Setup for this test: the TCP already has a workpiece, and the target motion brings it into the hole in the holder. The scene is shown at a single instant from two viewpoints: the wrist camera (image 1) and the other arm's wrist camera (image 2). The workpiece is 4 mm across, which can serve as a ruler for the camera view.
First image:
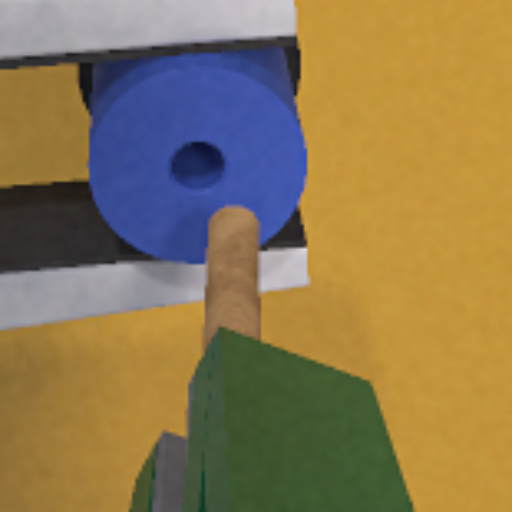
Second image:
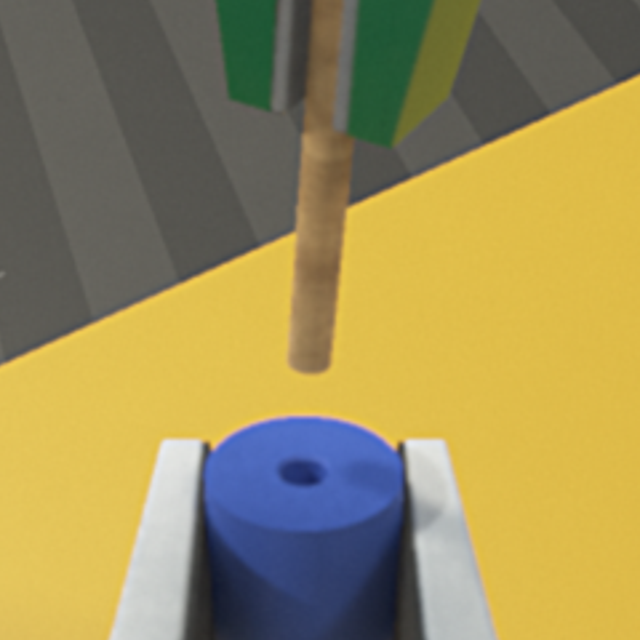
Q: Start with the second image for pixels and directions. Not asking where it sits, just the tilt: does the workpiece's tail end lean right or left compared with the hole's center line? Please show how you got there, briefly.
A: Tip at x=309, y=361
30 mm back along its center line: x=338, y=27
If it were straight, that would be at x=310, y=16
The difference has a component of 27.8 px right
At about 13.4 px/mm, that's 27.8 / 13.4 = 2.1 mm
Its tail end leans asin(2.1 / 30) = 4° that way, so its tip points left
=> right
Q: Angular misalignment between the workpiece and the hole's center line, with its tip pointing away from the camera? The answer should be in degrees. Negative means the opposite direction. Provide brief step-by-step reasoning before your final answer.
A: If it were straight, the workpiece would be seen about 59° from end-on
It's seen about 55° from end-on
Its tail end leans 59 - 55 = 4° toward the camera, so its tip points away from the camera
=> 4
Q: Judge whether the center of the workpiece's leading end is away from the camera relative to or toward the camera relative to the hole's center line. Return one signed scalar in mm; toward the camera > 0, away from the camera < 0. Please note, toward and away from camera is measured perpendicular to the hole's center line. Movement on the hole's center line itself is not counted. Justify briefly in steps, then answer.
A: The second image: tip at x=309, y=361, hole at x=303, y=470
The first image: tip at x=233, y=227, hole at x=198, y=168
Let g be the gap along the axis, d the offset away from the second image's camera, and s the offset to the right in the second image
s ≈ 0.4 mm
In the second image it looks 9.6 mm out along the axis: 0.82 g + 0.58 d = 9.6
In the first image it looks 2.3 mm across the axis (right is positive): 1.0 d - 0.01 s = 2.3
Solving: g = 10.1 mm, d = 2.3 mm
=> -2.3
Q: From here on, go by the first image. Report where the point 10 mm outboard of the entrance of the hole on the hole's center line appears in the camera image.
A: x=203, y=224
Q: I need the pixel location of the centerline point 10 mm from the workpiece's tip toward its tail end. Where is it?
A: x=232, y=301
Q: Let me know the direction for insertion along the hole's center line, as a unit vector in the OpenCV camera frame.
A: [-0.07, -0.41, 0.91]
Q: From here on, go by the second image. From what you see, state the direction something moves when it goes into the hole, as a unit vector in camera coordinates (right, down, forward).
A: [0.00, 0.78, 0.63]
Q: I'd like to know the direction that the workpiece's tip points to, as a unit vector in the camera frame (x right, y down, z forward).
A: [-0.07, 0.73, 0.68]
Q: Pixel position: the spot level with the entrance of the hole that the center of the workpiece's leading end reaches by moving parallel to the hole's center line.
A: x=308, y=455
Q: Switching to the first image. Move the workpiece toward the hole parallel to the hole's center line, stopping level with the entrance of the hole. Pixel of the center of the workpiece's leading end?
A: x=226, y=170
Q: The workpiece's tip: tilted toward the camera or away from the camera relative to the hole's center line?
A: toward
